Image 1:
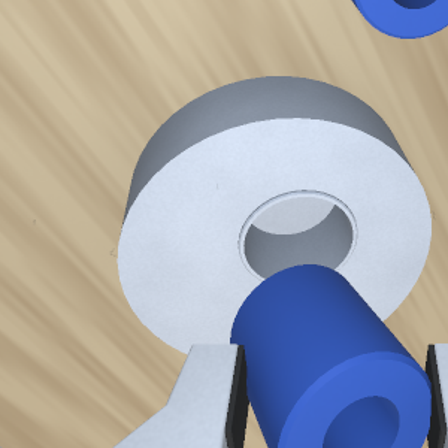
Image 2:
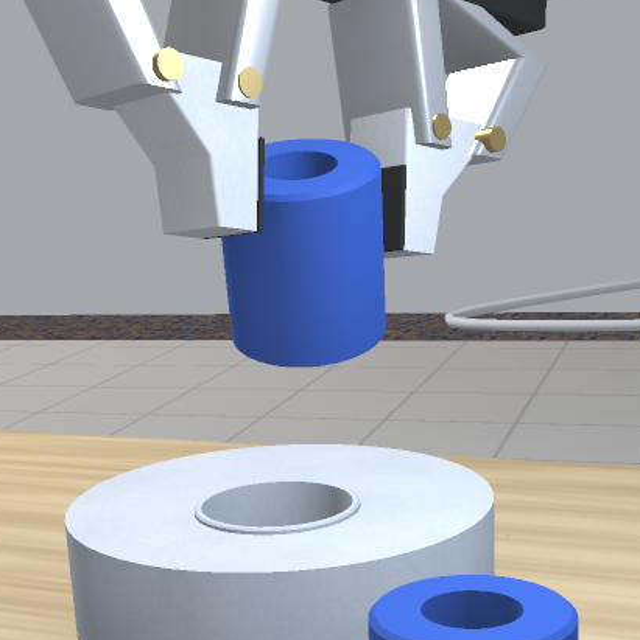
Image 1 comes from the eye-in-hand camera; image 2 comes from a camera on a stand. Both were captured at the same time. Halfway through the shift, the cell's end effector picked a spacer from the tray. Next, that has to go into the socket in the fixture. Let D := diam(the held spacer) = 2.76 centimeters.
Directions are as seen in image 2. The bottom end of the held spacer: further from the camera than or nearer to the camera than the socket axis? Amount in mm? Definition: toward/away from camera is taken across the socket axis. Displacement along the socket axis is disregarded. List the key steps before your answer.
Image 2: leading end at (308, 330), socket at (276, 502)
Image 1: leading end at (296, 327), socket at (299, 242)
Let g be the gap along the axis, d the offset away from image 2's camera, and s the offset to the right in image 2
s ≈ 7.5 mm
In image 2 it looks 30.6 mm out along the axis: 0.96 g + 0.29 d = 30.6
In image 1 it looks -4.1 mm across the axis (right is positive): -0.75 d - 0.66 s = -4.1
Solving: g = 32.2 mm, d = -1.1 mm
Final answer: 1.1 mm nearer

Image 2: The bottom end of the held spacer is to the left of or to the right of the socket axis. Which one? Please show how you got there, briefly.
Leading end at (308, 330), socket at (276, 502)
Gap along the axis ≈ 32.4 mm
Pushed straight in, it lands at (317, 502)
Its miss has a component of 40.2 px to the right
Scale that way ≈ 5.36 px/mm
Offset = 40.2 / 5.36 = 7.5 mm
Final answer: Right

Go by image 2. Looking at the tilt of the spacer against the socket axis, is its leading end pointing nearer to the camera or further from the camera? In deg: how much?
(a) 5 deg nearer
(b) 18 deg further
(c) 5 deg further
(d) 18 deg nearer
b

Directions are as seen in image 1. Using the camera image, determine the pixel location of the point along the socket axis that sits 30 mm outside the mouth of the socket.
(318, 334)

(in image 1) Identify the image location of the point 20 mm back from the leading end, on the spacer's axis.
(335, 391)

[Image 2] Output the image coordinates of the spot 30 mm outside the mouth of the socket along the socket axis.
(267, 344)

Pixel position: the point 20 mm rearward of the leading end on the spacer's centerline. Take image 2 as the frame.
(301, 225)

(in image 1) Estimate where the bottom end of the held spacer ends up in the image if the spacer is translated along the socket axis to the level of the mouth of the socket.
(279, 226)

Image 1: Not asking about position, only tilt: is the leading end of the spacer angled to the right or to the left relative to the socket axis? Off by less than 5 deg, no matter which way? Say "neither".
Left
